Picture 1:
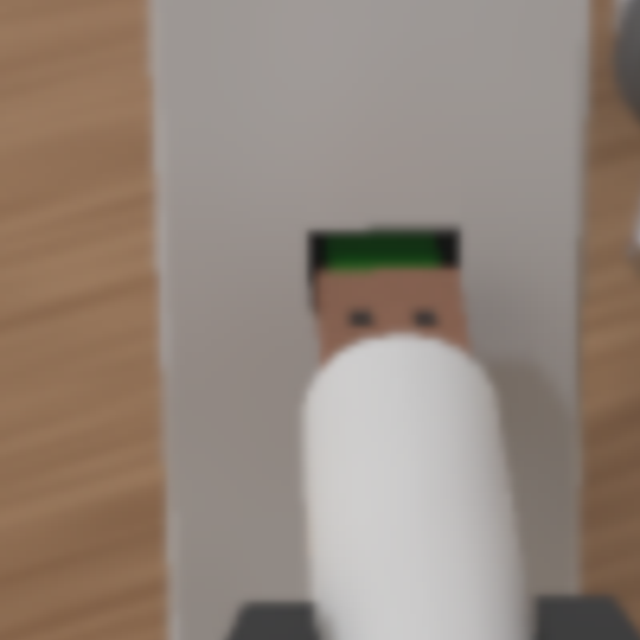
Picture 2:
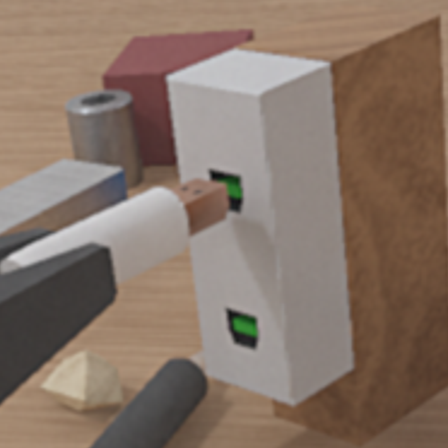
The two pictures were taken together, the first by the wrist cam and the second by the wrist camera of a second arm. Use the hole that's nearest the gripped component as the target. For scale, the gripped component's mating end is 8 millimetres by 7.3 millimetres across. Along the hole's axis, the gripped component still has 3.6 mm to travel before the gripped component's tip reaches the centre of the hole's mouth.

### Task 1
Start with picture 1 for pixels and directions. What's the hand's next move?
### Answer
It's lined up and straight, so guide it straight in.
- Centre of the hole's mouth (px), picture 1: (384, 290)
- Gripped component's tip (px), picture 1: (388, 324)
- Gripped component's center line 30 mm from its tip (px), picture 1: (420, 631)
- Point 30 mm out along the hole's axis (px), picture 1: (416, 586)
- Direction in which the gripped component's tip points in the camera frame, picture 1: [0.00, -0.36, 0.93]
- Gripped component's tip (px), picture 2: (214, 198)
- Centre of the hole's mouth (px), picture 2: (226, 191)
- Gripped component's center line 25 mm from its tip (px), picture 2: (119, 244)
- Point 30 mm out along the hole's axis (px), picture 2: (113, 246)
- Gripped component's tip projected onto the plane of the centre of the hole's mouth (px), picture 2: (227, 192)
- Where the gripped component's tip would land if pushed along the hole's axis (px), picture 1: (384, 293)
